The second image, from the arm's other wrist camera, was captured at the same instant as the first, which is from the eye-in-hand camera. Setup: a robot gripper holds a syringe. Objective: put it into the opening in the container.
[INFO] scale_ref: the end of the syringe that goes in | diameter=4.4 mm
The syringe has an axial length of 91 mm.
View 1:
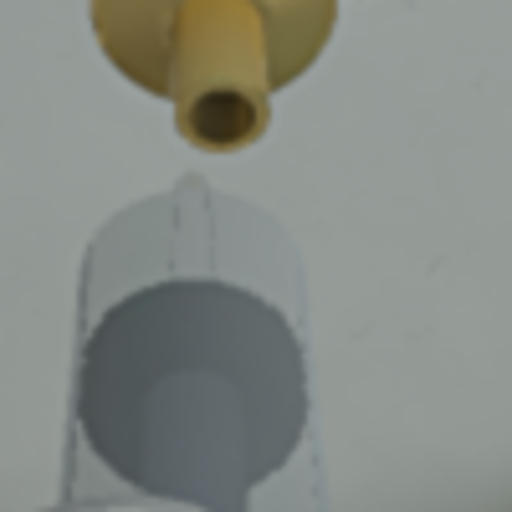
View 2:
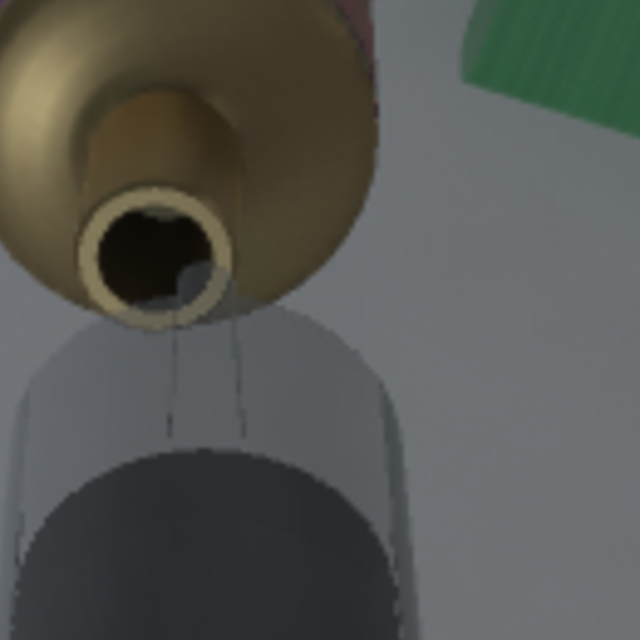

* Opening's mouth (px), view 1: (222, 117)
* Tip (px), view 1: (193, 185)
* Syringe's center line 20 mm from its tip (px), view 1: (193, 292)
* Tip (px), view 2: (205, 286)
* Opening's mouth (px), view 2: (155, 259)
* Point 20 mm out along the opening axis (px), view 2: (140, 393)
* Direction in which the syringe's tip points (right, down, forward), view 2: [0.01, -0.49, 0.87]
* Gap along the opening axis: 0.0091 m
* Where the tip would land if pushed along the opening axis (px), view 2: (209, 229)
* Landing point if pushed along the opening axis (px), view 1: (190, 133)
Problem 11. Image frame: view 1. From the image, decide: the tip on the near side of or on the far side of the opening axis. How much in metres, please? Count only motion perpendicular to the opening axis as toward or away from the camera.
0.0020 m to the far side
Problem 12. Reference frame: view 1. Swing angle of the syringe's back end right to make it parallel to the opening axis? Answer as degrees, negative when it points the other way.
+1.3
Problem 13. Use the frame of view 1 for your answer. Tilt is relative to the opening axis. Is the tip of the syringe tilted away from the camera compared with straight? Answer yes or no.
yes
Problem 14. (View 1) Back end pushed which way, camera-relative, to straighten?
Away from the camera.
